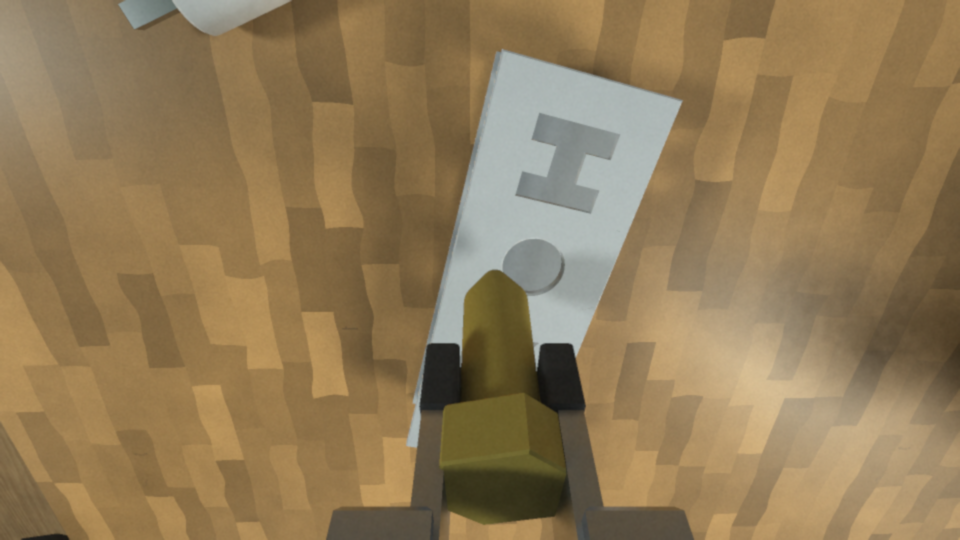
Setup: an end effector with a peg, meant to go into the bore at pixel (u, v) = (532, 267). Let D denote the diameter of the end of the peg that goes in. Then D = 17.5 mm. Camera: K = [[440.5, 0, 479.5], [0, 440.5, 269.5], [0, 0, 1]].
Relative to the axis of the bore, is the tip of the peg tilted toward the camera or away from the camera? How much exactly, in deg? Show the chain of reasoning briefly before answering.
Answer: If it were straight, the peg would be seen about 26° from end-on
It's seen about 40° from end-on
Its tail end leans 40 - 26 = 14° away from the camera, so its tip points toward the camera
So: 14° toward

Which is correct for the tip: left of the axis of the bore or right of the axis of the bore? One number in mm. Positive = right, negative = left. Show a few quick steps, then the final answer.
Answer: Tip at [494, 278], bore at [532, 267]
Gap along the axis ≈ 9.6 mm
Pushed straight in, it lands at [493, 264]
Its miss has a component of 37.8 px left
Scale that way ≈ 3.22 px/mm
Offset = 37.8 / 3.22 = 11.7 mm
So: -11.7

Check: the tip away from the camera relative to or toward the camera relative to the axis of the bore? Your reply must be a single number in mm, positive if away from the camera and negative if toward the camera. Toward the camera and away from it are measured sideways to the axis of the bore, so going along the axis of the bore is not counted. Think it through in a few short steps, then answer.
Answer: Tip at [494, 278], bore at [532, 267]
Gap along the axis ≈ 9.6 mm
Pushed straight in, it lands at [493, 264]
Its miss has a component of 11.9 px toward the camera
Scale that way ≈ 2.9 px/mm
Offset = 11.9 / 2.9 = 4.1 mm
So: -4.1
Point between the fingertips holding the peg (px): [498, 379]
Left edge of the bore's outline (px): [503, 274]
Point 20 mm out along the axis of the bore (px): [542, 298]
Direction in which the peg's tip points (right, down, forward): [0.00, -0.63, 0.77]
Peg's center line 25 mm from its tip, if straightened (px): [500, 324]
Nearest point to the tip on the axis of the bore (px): [537, 281]
